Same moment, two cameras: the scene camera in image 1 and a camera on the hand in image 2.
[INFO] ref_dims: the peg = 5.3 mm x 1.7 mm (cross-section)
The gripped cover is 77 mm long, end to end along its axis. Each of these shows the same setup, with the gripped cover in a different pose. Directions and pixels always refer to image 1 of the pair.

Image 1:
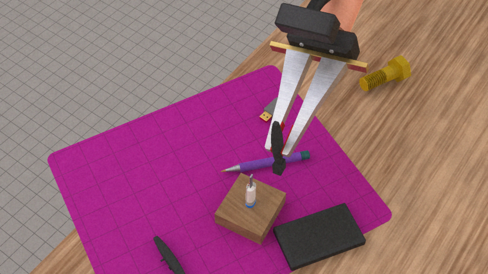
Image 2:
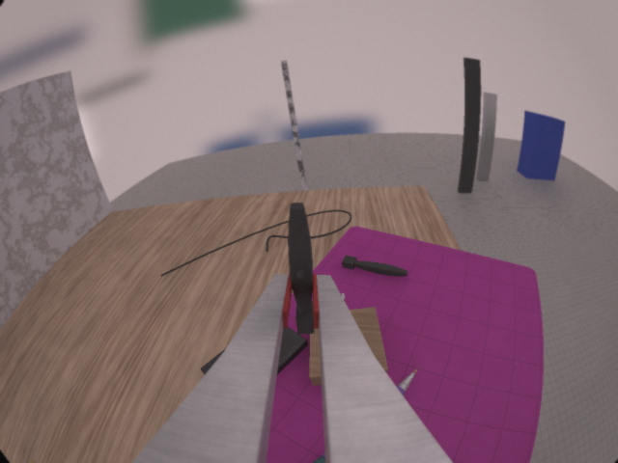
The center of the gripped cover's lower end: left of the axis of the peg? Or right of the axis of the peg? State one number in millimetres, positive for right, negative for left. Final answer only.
29
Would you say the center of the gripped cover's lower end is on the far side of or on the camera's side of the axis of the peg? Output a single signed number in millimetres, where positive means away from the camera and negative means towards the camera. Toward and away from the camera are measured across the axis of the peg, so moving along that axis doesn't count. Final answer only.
9
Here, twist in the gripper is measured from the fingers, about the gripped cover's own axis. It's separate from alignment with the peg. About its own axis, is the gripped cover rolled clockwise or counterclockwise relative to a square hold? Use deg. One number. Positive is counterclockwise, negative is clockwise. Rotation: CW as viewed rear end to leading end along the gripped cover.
-0.7
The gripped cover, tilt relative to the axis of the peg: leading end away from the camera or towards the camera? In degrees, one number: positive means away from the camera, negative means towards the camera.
-2.2
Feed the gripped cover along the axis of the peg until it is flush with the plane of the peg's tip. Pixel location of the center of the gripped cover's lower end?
(279, 170)

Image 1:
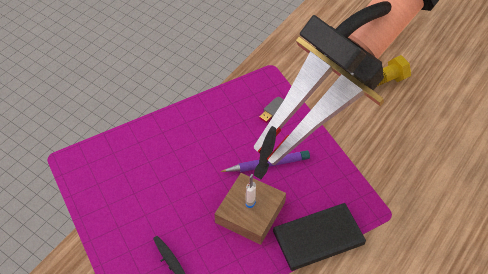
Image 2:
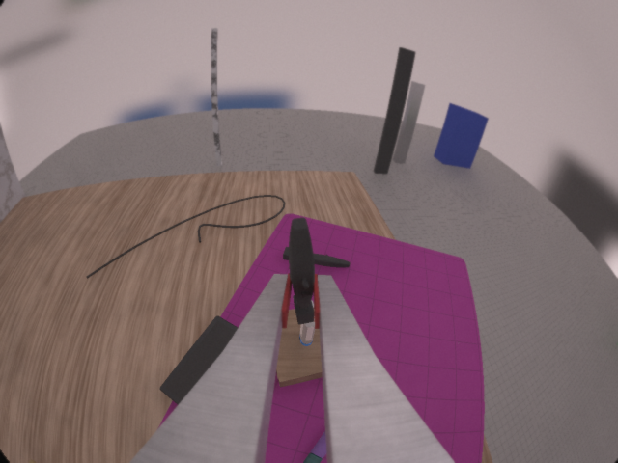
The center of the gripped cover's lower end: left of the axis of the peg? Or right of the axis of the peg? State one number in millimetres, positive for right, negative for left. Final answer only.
10
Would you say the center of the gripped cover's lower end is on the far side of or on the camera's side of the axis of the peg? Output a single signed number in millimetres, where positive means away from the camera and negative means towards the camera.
3
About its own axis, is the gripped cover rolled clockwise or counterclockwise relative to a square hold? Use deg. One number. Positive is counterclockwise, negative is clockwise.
13.0
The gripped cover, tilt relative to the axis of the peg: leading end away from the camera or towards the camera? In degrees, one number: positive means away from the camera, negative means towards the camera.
-1.1
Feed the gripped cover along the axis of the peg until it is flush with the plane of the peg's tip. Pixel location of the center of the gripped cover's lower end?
(260, 174)
